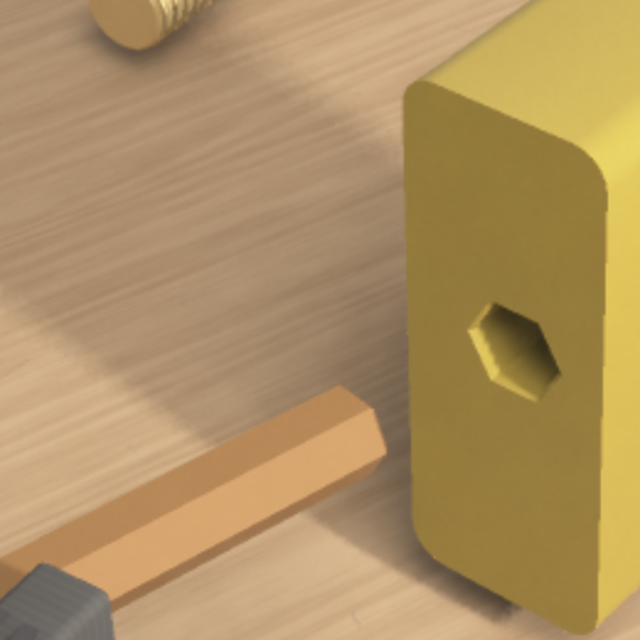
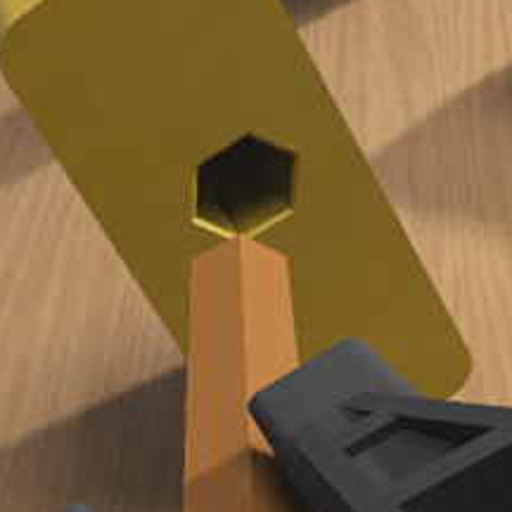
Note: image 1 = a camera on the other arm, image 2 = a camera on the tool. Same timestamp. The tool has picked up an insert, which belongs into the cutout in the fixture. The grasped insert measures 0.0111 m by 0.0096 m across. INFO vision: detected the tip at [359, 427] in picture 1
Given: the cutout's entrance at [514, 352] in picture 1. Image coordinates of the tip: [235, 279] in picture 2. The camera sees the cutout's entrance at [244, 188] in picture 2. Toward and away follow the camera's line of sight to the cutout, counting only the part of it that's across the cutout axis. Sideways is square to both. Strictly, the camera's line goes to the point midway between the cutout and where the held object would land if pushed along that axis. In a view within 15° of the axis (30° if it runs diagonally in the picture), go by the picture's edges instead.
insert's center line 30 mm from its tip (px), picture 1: [146, 538]
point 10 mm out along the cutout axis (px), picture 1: [461, 395]
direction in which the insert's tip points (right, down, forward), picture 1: [0.75, -0.35, 0.56]
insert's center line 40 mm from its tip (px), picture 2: [243, 469]
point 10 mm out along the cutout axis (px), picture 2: [263, 214]
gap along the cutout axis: 21 mm
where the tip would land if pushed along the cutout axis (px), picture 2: [200, 219]
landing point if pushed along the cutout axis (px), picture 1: [474, 334]

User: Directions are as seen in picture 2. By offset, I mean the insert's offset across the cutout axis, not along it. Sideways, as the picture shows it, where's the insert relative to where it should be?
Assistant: Too far left

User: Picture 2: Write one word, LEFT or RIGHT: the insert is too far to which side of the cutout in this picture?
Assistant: LEFT

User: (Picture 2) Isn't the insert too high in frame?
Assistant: No

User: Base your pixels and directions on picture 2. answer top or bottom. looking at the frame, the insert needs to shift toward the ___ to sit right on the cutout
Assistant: top

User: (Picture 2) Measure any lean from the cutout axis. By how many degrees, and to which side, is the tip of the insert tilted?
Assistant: 10° to the right

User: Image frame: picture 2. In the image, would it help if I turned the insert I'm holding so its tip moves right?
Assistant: No

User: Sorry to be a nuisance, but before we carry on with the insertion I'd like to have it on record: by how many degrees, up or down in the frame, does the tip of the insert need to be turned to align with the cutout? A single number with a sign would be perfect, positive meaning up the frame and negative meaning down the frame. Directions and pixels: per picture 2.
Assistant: -4°

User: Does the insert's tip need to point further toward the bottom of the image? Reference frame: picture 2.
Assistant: Yes

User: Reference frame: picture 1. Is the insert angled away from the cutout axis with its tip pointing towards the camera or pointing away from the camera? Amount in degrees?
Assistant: towards, 4°

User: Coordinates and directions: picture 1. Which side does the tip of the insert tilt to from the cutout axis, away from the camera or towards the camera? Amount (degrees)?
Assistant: towards, 4°
